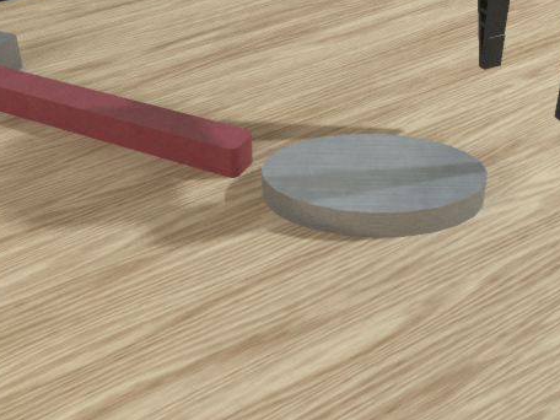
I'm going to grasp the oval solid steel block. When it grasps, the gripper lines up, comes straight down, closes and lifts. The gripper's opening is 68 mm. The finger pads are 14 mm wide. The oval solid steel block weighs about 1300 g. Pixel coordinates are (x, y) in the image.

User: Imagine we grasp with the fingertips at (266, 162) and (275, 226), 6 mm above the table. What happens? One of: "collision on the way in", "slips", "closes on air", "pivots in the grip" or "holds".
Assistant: slips
